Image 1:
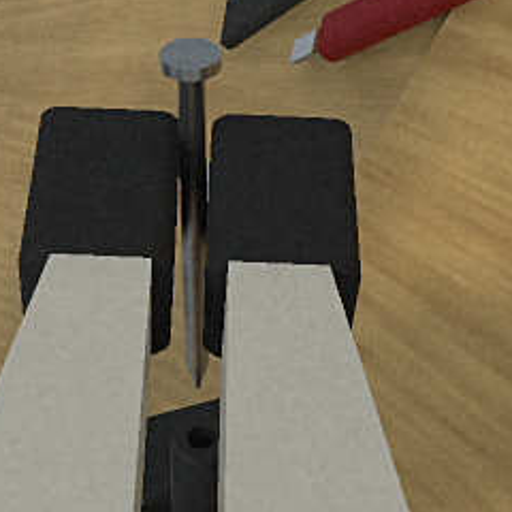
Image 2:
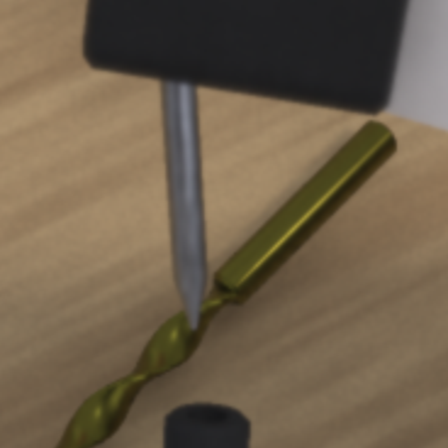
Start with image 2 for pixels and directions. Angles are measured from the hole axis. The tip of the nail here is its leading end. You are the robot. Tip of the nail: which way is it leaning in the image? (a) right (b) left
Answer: a
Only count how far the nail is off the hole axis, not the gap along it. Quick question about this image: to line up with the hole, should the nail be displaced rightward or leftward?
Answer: It should be displaced rightward.
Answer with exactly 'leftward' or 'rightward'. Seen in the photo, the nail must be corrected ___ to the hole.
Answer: rightward
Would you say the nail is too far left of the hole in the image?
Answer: Yes
